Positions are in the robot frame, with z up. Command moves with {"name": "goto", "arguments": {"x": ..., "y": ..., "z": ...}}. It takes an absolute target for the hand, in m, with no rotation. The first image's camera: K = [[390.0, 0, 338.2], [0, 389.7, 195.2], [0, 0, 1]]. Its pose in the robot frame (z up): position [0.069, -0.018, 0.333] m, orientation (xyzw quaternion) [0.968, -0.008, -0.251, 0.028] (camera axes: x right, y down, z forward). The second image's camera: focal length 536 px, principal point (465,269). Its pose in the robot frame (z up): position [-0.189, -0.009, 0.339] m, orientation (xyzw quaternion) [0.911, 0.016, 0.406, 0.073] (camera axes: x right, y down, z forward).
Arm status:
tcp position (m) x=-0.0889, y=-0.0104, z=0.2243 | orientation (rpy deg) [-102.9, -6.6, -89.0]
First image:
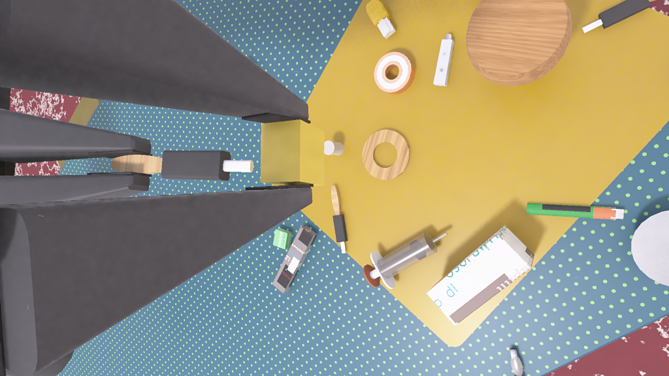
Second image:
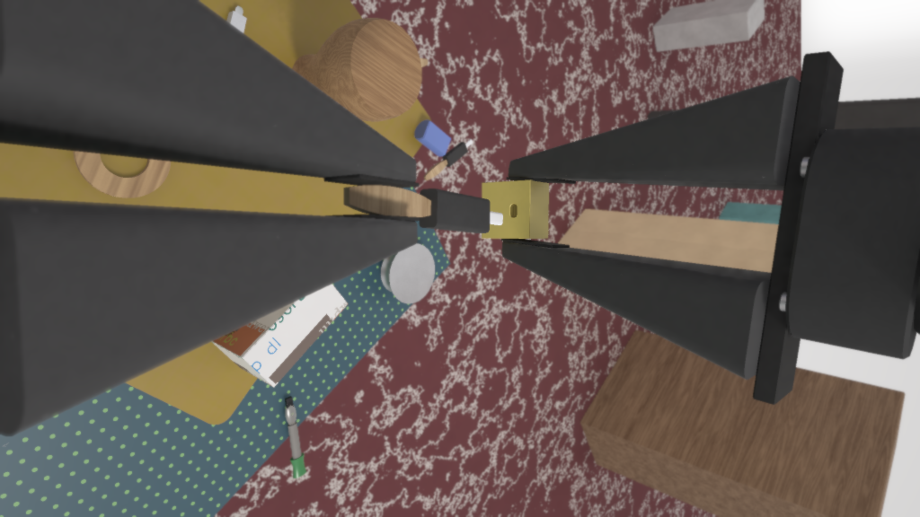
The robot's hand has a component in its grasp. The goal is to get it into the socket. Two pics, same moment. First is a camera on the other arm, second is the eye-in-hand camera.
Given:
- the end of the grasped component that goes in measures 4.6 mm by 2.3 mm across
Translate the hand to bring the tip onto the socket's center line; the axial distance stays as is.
{"name": "goto", "arguments": {"x": -0.0889, "y": -0.0069, "z": 0.2245}}
